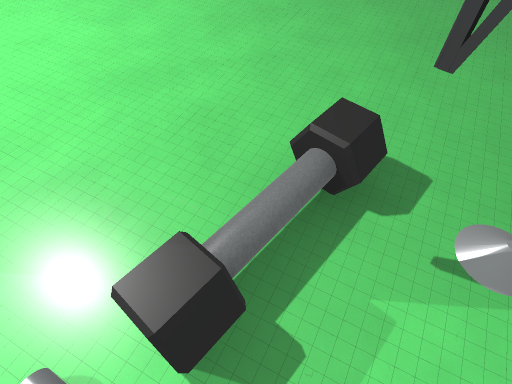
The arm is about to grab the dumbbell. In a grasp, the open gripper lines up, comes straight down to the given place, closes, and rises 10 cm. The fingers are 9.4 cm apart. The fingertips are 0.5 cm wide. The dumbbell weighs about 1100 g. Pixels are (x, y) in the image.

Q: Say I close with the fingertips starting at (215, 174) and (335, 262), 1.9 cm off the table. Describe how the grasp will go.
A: It's held firmly, and lifts cleanly.
